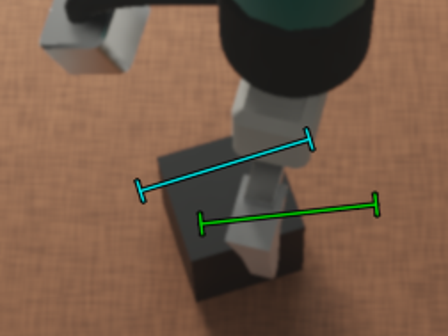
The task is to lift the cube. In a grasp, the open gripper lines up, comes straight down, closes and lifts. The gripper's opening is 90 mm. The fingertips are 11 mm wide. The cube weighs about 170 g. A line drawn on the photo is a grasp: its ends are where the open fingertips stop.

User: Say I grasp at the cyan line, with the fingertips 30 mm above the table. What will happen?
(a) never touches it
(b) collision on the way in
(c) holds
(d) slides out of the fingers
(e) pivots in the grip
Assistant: c
